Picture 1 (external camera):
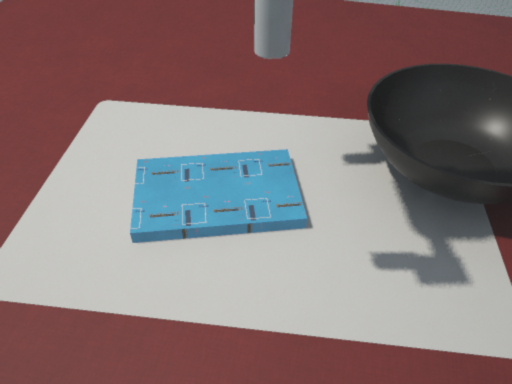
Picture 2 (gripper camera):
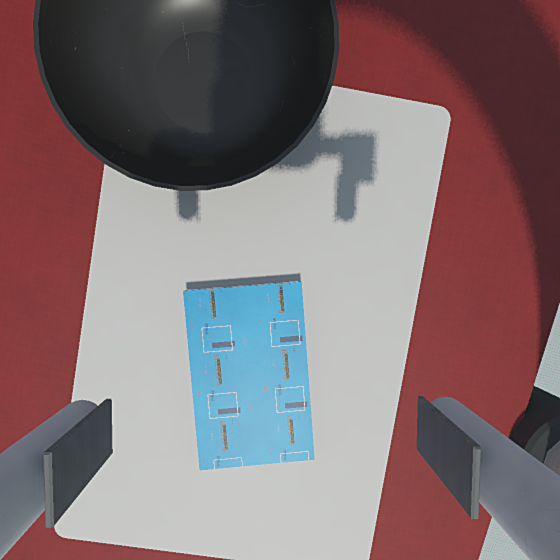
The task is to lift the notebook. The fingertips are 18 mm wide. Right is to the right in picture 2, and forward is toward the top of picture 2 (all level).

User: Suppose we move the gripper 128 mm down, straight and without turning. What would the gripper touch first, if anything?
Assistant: Nothing

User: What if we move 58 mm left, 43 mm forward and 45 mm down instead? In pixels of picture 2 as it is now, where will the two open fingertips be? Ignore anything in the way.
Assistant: [17, 281] and [244, 282]

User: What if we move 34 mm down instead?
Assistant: [148, 387] and [382, 385]
